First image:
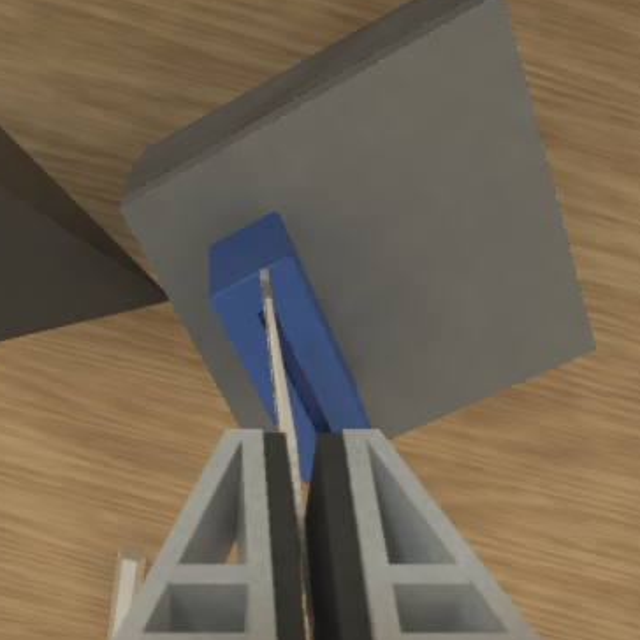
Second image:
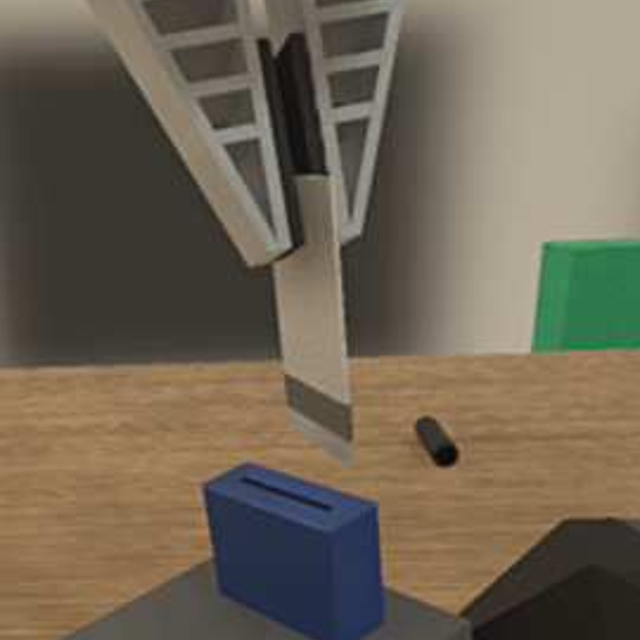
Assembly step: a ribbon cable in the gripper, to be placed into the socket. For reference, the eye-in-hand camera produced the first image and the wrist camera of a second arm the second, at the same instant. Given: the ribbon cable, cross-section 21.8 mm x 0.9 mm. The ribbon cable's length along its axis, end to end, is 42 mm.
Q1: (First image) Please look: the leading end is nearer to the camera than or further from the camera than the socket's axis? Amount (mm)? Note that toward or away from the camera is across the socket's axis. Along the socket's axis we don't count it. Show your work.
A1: The first image: leading end at (272, 355), socket at (299, 381)
The second image: leading end at (320, 445), socket at (284, 492)
Let g be the gap along the axis, d the offset away from the first image's camera, and s the offset to the right in the first image
s ≈ -2.7 mm
In the first image it looks -3.9 mm out along the axis: 0.42 g + 0.91 d + 0.02 s = -3.9
In the second image it looks 7.0 mm out along the axis: 0.9 g + 0.38 d - 0.2 s = 7.0
Solving: g = 11.1 mm, d = -9.4 mm
=> nearer, 9.4 mm
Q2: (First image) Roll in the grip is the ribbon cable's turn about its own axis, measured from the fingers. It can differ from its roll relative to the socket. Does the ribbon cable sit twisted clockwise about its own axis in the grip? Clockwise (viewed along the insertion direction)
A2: no
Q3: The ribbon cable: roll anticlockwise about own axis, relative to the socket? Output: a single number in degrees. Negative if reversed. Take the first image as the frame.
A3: -19
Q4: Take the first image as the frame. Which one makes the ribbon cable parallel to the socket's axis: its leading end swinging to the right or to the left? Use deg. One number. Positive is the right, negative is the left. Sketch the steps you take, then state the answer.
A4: Leading end at (272, 355)
30 mm back along its center line: (292, 477)
If it were straight, that would be at (294, 475)
The difference has a component of 2.5 px to the left
At about 10.4 px/mm, that's 2.5 / 10.4 = 0.2 mm
Its rear end leans asin(0.2 / 30) = 0° that way
=> 0
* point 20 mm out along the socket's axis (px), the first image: (314, 448)
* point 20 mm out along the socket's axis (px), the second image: (272, 385)
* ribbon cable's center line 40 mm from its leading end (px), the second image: (297, 190)
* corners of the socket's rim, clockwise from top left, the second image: (237, 479), (245, 475), (336, 505), (327, 510)
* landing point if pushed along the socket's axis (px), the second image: (326, 504)
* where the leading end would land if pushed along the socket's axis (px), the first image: (267, 324)
